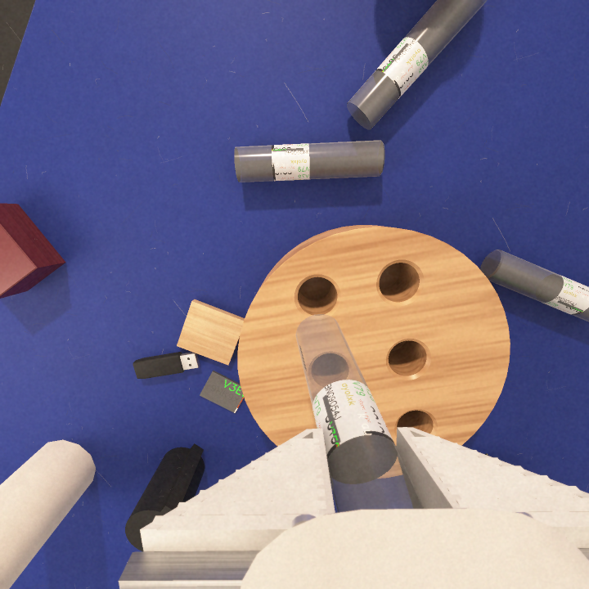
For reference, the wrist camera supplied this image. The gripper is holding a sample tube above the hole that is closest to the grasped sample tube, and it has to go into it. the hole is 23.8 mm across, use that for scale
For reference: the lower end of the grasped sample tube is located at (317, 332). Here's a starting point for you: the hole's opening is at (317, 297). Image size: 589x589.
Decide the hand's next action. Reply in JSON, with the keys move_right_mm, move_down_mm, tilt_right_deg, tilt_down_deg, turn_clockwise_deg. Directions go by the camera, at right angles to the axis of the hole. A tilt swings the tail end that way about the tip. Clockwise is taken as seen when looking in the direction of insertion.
{"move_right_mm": 2.0, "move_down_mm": -7.3, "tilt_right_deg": -8, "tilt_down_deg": -14, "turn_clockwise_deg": 0}
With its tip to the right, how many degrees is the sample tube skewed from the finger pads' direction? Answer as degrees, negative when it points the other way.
-7.9
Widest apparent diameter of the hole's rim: 40 px
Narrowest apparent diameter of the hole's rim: 39 px
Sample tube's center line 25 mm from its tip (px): (329, 365)
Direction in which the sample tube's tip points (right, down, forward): [-0.13, -0.46, 0.88]
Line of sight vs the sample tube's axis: 35.0°
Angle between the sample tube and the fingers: 15.9°
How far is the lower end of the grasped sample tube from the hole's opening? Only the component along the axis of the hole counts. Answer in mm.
Can't tell exactly from nearly end-on: about 30 to 51 mm. A side view would help.
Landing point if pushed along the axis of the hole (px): (314, 309)
